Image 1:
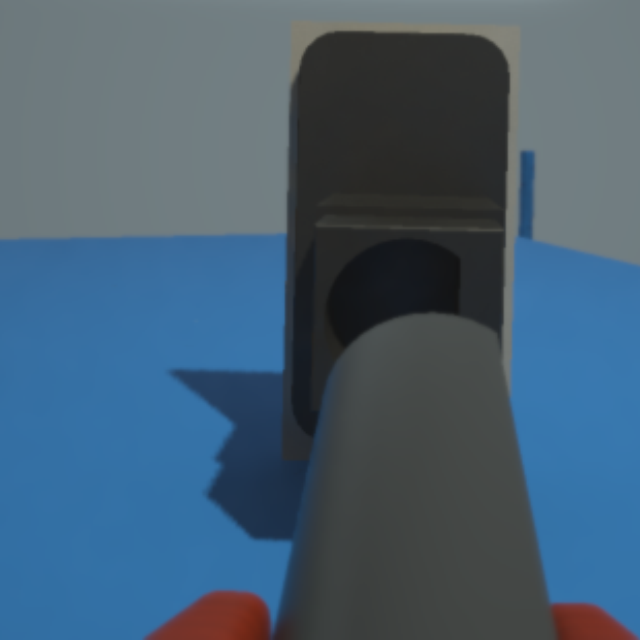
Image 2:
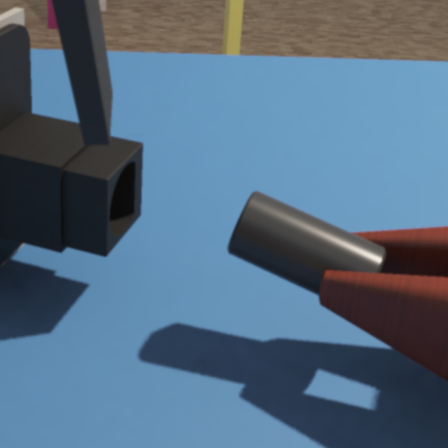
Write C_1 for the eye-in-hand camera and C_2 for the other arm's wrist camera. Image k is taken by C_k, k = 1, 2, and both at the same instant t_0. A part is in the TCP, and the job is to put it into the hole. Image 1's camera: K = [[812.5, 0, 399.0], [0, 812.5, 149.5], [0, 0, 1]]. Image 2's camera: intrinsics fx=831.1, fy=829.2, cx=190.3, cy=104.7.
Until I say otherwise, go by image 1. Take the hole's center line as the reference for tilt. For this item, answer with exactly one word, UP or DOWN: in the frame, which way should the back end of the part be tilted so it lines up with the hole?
UP
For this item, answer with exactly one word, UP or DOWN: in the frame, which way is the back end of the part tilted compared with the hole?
DOWN
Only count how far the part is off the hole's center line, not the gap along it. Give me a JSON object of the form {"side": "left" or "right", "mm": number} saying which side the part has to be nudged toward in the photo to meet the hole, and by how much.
{"side": "left", "mm": 3.4}
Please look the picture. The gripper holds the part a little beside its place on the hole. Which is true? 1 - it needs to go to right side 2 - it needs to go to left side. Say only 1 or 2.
2
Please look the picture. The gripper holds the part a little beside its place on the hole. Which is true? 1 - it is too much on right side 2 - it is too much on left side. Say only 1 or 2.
1
